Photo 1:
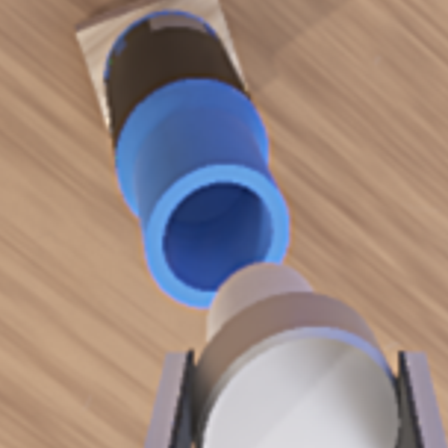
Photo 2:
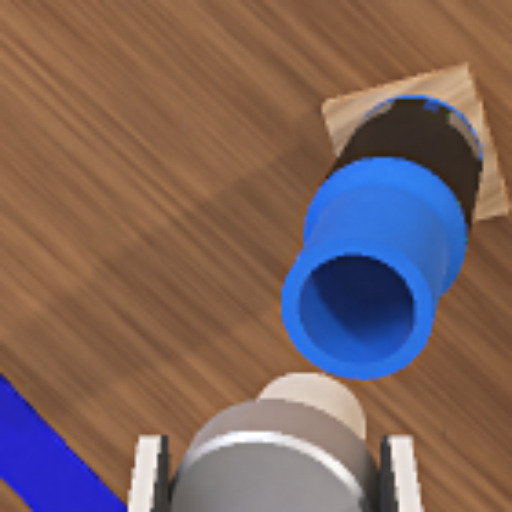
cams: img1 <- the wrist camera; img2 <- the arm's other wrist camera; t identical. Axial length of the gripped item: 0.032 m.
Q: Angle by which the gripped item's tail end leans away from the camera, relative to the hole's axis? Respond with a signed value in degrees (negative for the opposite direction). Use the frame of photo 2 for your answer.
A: 0
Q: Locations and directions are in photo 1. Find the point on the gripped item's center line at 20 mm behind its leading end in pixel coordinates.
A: [286, 386]
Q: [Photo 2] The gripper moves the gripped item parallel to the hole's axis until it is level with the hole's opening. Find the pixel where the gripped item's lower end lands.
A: [347, 329]
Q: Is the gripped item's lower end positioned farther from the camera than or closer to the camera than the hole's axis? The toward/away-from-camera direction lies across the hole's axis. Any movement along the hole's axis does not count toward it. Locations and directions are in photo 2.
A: farther
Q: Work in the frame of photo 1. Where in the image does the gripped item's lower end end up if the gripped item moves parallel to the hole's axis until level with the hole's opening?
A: [227, 215]
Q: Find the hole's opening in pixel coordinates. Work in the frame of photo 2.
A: [356, 310]
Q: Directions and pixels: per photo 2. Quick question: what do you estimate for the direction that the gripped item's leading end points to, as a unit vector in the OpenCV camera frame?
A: [0.21, -0.39, 0.90]
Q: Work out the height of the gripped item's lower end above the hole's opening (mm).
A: 38.3
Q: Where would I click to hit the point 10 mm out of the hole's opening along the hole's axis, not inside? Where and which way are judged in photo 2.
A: [348, 331]
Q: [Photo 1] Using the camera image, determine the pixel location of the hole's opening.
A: [218, 236]
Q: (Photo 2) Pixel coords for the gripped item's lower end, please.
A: [309, 423]
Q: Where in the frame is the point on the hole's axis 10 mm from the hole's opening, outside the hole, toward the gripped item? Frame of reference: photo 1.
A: [226, 260]
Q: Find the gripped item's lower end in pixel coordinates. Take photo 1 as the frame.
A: [262, 316]
